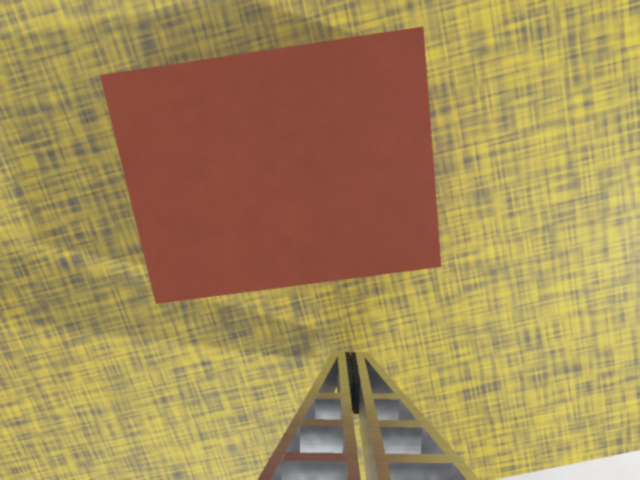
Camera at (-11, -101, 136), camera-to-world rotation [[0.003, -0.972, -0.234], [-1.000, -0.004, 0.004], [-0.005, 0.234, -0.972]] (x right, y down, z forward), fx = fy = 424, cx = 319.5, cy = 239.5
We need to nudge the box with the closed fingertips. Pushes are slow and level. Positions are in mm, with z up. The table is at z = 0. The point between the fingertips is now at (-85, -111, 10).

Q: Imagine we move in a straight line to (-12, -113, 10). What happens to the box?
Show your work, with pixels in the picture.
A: The push goes from (349, 366) to (361, 141).
In the picture, it goes mostly up.
The center of mass is at (283, 171).
The push's line passes right of the center of mass.
Pushing up, right of the center of mass, turns it counterclockwise.
Answer: It slides, and turns counterclockwise by about 35° (seen from above).

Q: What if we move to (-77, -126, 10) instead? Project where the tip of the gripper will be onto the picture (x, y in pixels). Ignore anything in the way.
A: (396, 344)

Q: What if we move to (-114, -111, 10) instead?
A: (348, 443)

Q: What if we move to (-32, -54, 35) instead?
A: (127, 223)
